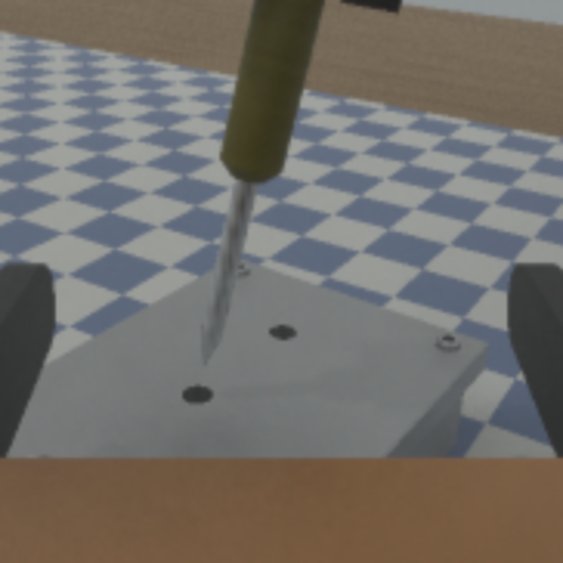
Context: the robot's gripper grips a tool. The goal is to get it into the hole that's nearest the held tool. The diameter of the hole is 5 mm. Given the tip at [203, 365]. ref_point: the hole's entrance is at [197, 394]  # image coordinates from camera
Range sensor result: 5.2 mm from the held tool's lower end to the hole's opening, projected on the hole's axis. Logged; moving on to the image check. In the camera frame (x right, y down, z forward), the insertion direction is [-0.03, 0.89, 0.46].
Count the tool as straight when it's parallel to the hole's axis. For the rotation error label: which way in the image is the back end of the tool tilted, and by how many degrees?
Right, 13°
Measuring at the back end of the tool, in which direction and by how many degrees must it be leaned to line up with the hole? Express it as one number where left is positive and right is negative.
+13°
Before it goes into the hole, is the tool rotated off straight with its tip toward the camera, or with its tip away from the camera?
It's rotated with its tip toward the camera.
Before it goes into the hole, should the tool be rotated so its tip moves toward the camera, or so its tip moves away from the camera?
It should be rotated so its tip moves away from the camera.
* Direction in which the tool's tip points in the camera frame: [-0.24, 0.91, 0.33]
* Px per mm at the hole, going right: 6.4
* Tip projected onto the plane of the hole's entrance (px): [204, 393]
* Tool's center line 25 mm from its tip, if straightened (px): [201, 218]
